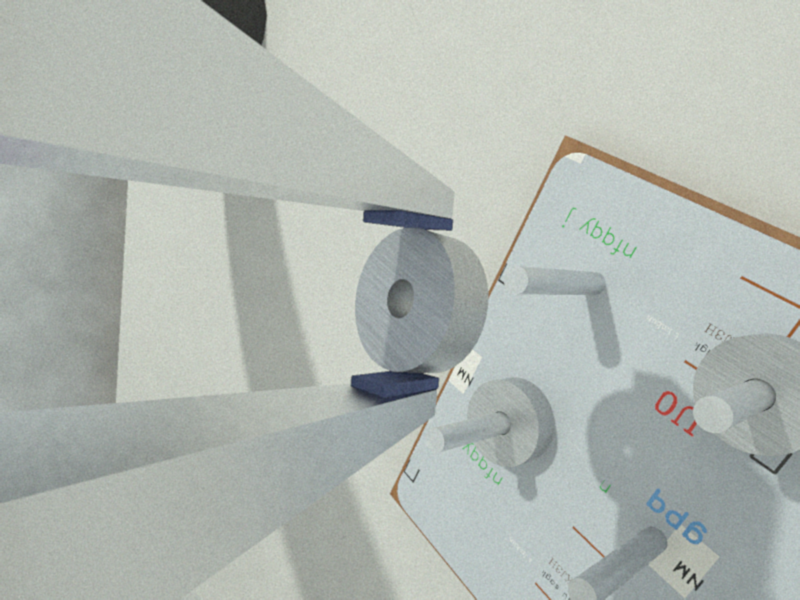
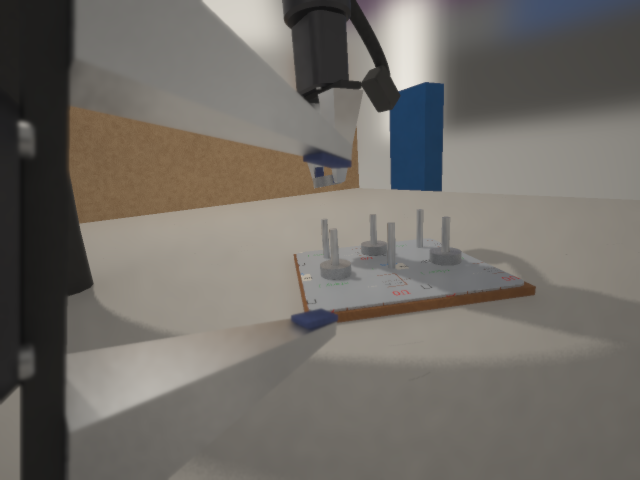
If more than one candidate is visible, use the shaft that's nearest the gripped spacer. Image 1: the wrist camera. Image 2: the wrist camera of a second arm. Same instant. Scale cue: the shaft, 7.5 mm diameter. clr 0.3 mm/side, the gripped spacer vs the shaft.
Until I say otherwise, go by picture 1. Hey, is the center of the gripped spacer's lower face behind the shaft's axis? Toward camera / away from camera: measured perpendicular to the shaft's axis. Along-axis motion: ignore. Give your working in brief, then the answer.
Picture 1: leading end at (434,304), shaft at (515,280)
Picture 2: leading end at (327,185), shaft at (323,219)
Let g be the gap along the axis, d the offset away from picture 1's camera, and s the offset downward in picture 1
s ≈ 6.1 mm
In picture 1 it looks 16.7 mm out along the axis: 0.56 g + 0.83 d - 0.03 s = 16.7
In picture 2 it looks 34.8 mm out along the axis: 0.98 g - 0.11 d - 0.14 s = 34.8
Solving: g = 35.9 mm, d = -3.9 mm
Final answer: no
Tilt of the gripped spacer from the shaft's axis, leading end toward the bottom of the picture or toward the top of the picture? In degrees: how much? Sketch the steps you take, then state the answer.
Leading end at (434,304)
10 mm back along its center line: (400,298)
If it were straight, that would be at (401,304)
The difference has a component of 6.0 px toward the top of the picture
At about 4.93 px/mm, that's 6.0 / 4.93 = 1.2 mm
Its rear end leans asin(1.2 / 10) = 7° that way, so its leading end points toward the bottom of the picture
Final answer: down, 7°
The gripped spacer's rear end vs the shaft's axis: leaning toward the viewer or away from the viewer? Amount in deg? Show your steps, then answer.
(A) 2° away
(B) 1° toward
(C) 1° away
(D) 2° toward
If it were straight, the gripped spacer would be seen about 42° from end-on
It's seen about 44° from end-on
Its rear end leans 44 - 42 = 2° away from the viewer, so its leading end points toward the viewer
Final answer: A
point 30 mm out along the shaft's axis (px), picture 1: (440,276)
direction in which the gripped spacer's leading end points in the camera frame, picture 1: [0.73, 0.12, 0.67]
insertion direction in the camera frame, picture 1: [0.71, 0.00, 0.70]
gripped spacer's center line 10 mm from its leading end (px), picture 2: (326,176)
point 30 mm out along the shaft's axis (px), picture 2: (321,191)
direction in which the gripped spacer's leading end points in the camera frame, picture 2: [0.18, 0.97, 0.17]
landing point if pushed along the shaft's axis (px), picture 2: (330,219)
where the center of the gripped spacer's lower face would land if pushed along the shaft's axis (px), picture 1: (527,303)
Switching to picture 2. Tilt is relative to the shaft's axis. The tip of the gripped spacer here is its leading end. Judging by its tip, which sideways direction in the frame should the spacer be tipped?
Left
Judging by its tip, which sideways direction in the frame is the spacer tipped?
Right
